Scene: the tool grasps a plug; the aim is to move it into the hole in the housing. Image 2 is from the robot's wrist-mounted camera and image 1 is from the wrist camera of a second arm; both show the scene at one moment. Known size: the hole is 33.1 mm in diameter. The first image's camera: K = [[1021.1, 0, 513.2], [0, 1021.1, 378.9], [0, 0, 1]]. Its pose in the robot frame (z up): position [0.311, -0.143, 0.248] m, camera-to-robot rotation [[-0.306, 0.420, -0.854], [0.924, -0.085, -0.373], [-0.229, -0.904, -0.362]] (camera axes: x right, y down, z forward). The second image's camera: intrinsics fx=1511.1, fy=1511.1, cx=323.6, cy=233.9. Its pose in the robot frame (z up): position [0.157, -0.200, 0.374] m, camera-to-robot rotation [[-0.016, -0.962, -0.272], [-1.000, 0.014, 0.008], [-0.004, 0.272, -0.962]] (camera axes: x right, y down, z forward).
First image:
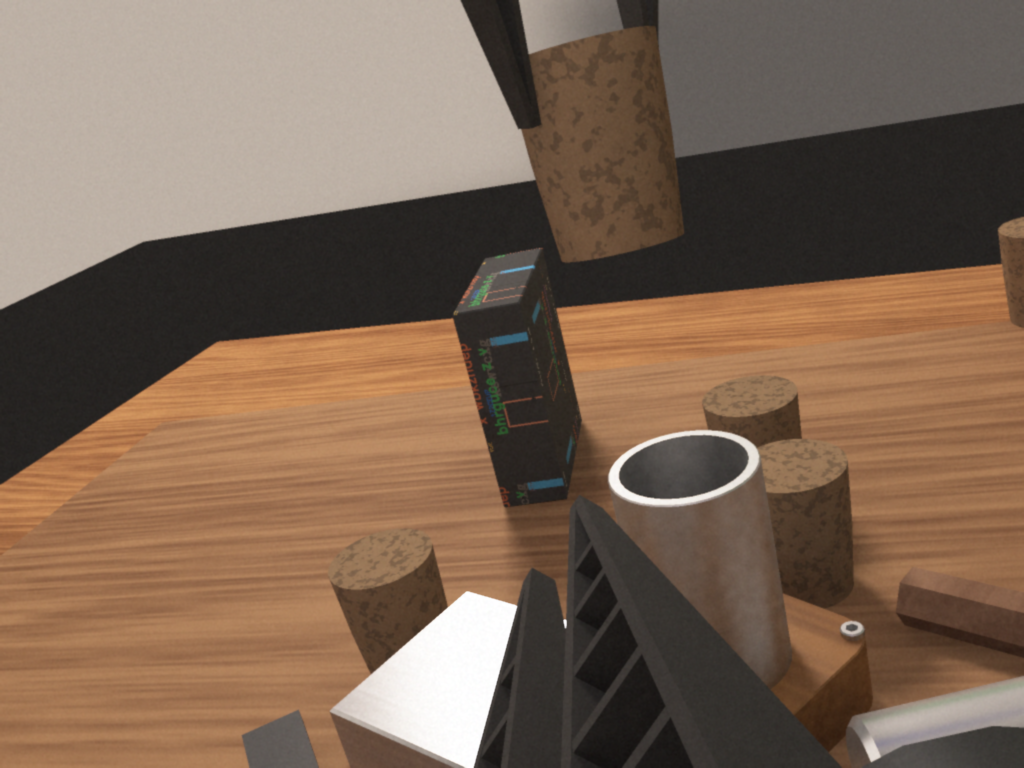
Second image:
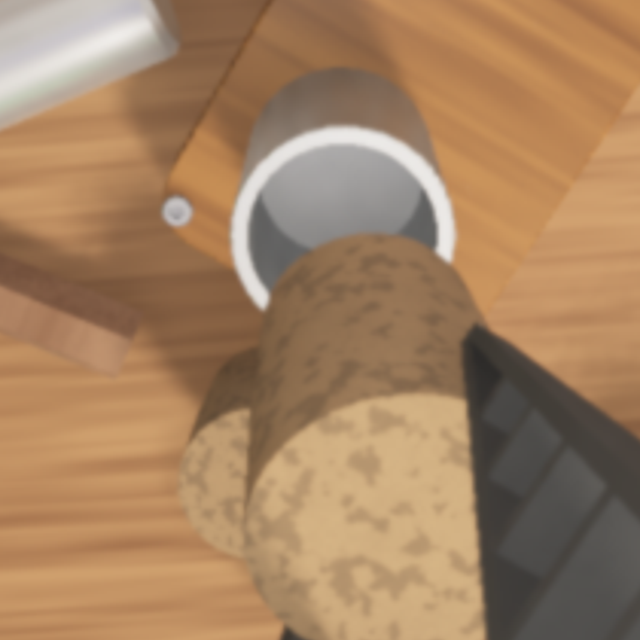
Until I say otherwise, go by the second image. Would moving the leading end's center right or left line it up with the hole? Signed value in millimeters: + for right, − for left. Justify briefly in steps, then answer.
Leading end at (368, 330), hole at (342, 237)
Gap along the axis ≈ 60.1 mm
Pushed straight in, it lands at (360, 213)
Its miss has a component of 18.7 px right
Scale that way ≈ 5.84 px/mm
Offset = 18.7 / 5.84 = 3.2 mm
Answer: -3.2
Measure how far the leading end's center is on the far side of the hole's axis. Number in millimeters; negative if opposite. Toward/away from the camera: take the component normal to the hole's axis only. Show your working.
The second image: leading end at (368, 330), hole at (342, 237)
The first image: leading end at (622, 246), hole at (682, 465)
Let g be the gap along the axis, d the offset away from the second image's camera, and s the offset to the right in the second image
s ≈ 3.2 mm
In the second image it looks 12.5 mm out along the axis: 0.27 g + 0.96 d - 0.02 s = 12.5
In the first image it looks 51.6 mm out along the axis: 0.88 g + 0.46 d + 0.1 s = 51.6
Solving: g = 60.3 mm, d = -3.9 mm
Answer: -3.9
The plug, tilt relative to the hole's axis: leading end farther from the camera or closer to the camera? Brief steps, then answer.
If it were straight, the plug would be seen about 19° from end-on
It's seen about 29° from end-on
Its tail end leans 29 - 19 = 10° farther from the camera, so its leading end points closer to the camera
Answer: closer
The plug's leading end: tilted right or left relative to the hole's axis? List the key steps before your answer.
Leading end at (368, 330)
30 mm back along its center line: (391, 455)
If it were straight, that would be at (375, 418)
The difference has a component of 14.7 px right
At about 8.78 px/mm, that's 14.7 / 8.78 = 1.7 mm
Its tail end leans asin(1.7 / 30) = 3° that way, so its leading end points left
Answer: left
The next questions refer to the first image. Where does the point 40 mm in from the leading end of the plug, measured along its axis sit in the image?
(584, 70)
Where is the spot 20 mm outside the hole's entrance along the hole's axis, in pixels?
(669, 394)
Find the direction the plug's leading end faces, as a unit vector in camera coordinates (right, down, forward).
[0.23, 0.95, 0.20]
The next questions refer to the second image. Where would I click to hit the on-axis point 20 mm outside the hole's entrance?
(343, 271)
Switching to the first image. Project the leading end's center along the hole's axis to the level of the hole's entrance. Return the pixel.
(668, 474)
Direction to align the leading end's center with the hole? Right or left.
right
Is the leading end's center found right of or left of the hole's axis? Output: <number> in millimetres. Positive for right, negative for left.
-4.0
